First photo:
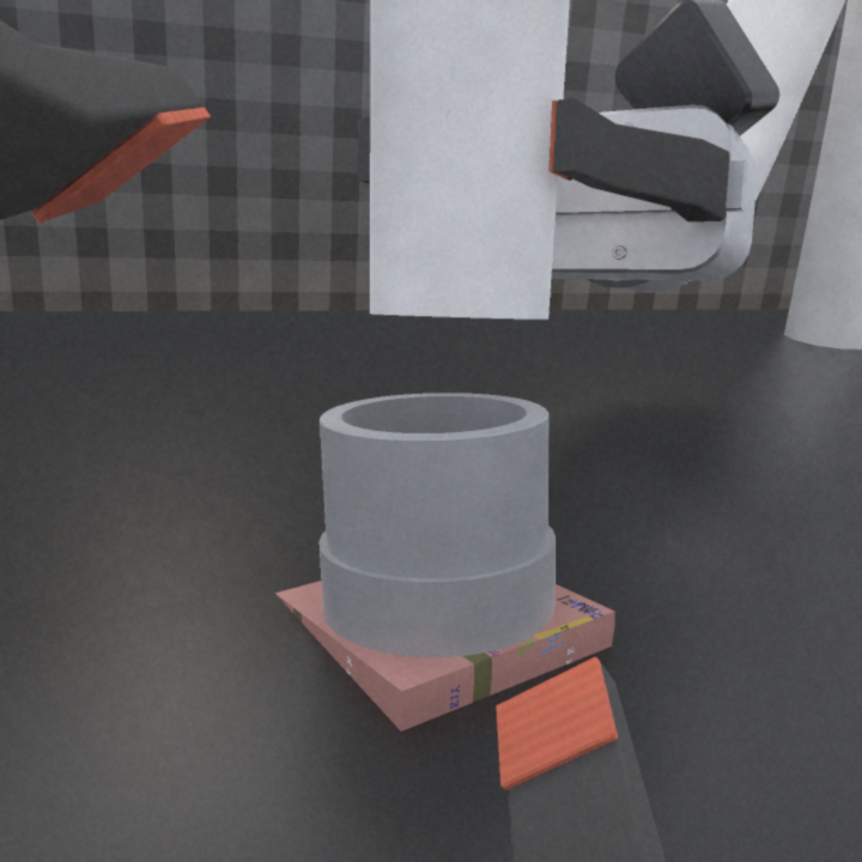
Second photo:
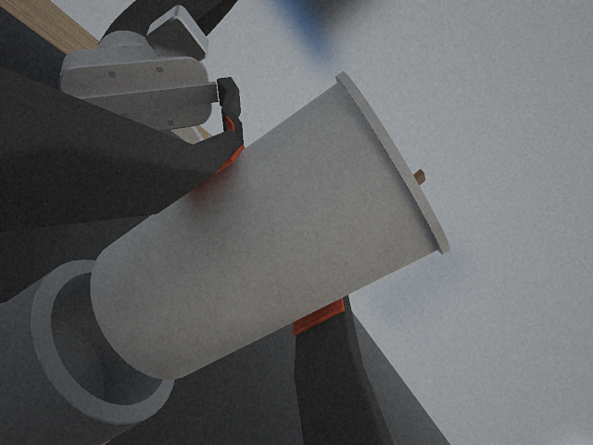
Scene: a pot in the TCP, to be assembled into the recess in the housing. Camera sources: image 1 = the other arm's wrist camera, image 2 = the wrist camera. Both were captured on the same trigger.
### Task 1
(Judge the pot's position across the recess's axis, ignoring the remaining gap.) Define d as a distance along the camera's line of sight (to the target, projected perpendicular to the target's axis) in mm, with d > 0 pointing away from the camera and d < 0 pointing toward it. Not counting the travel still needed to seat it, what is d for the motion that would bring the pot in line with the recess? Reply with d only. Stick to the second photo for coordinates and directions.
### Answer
9

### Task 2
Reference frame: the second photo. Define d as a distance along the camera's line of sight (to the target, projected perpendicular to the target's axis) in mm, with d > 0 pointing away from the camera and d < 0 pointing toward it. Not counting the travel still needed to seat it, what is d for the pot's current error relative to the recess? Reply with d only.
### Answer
-9

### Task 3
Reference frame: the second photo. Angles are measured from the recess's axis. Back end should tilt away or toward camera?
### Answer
away

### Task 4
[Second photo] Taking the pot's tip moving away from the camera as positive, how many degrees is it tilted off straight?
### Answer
5°

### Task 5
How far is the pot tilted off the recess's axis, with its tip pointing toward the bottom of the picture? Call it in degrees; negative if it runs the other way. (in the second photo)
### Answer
-1
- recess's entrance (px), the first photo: x=434, y=412
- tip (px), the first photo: x=458, y=316
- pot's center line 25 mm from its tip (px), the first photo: x=462, y=221
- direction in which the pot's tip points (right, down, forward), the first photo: [-0.03, 0.99, 0.14]
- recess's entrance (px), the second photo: x=117, y=333
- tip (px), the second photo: x=158, y=304
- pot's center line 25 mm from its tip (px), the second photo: x=218, y=267
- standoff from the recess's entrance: 25 mm
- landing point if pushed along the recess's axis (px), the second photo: x=98, y=341
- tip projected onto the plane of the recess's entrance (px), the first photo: x=460, y=408

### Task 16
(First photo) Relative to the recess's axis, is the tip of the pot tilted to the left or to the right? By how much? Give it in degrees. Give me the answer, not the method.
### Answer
3° left

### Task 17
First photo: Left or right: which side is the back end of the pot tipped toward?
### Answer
Right

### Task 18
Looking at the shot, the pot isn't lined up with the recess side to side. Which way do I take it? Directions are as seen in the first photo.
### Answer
Left

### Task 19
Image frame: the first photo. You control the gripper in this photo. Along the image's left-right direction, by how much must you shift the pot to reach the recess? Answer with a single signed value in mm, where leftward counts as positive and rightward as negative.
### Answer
+7 mm
